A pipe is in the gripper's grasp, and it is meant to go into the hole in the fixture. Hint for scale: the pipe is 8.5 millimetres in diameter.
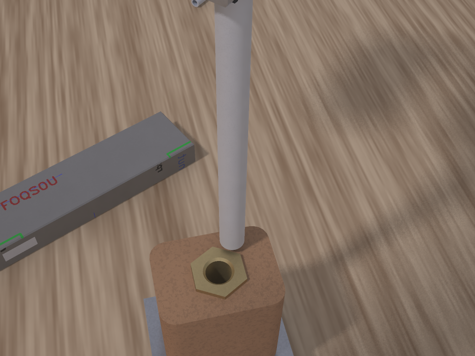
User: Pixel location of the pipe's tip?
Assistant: [232, 239]
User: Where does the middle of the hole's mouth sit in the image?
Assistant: [218, 270]
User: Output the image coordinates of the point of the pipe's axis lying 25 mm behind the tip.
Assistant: [232, 194]
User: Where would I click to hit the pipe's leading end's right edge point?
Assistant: [244, 239]
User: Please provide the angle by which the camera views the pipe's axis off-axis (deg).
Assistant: 33.4
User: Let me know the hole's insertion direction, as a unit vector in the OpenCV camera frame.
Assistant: [-0.01, 0.65, 0.76]
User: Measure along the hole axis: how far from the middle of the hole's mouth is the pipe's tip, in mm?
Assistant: 1.6 mm
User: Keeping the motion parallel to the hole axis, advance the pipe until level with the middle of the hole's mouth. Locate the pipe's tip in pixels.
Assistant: [231, 242]
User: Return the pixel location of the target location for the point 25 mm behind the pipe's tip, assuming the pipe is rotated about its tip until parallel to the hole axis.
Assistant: [232, 193]
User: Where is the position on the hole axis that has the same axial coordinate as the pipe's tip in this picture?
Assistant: [218, 268]
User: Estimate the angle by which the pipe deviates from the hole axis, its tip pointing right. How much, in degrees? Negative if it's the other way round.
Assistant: 0.2
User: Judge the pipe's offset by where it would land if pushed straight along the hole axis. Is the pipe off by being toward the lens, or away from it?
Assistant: Away from the lens, 11.4 mm.
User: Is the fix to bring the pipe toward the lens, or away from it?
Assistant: Toward the lens, 11.4 mm.
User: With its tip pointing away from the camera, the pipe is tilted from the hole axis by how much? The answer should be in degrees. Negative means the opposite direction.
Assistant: 0.9
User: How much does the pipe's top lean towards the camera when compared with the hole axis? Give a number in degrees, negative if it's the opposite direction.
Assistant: 0.9
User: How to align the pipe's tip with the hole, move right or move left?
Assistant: Left
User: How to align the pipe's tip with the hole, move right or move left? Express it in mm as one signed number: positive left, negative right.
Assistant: 4.5
